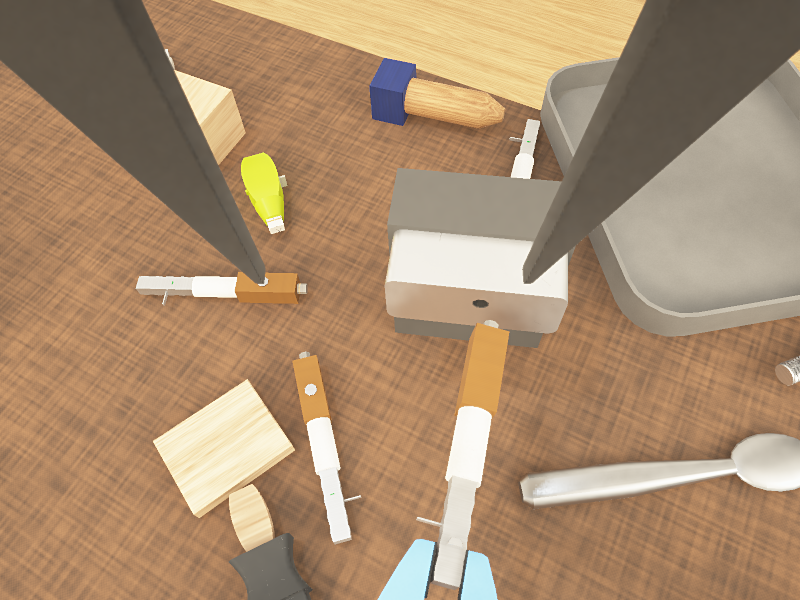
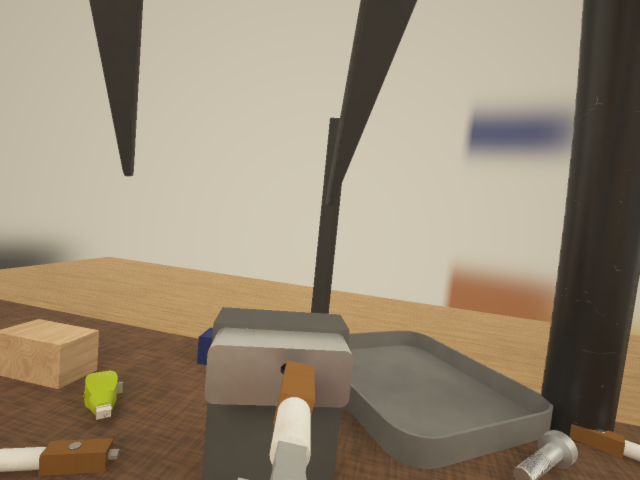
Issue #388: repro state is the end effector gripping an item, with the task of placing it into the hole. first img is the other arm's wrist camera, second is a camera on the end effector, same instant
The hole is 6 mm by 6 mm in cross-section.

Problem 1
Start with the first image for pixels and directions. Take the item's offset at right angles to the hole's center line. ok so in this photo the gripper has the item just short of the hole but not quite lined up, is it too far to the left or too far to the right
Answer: too far to the right

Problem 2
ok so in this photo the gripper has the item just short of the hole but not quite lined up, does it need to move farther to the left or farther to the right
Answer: farther to the left

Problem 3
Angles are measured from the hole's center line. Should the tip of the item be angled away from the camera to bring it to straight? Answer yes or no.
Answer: no

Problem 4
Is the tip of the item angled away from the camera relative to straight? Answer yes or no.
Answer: yes

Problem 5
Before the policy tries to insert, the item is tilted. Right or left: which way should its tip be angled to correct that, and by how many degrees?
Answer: Left, 5 degrees

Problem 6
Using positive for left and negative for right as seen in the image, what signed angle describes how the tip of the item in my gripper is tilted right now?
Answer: -5°

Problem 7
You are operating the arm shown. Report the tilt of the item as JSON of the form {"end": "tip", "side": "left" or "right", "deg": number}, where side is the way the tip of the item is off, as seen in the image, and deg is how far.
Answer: {"end": "tip", "side": "right", "deg": 5}

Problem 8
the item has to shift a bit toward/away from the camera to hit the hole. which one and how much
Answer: away, 3.8 mm

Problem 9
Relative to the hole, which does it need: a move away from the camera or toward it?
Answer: away

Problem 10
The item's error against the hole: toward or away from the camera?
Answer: Toward
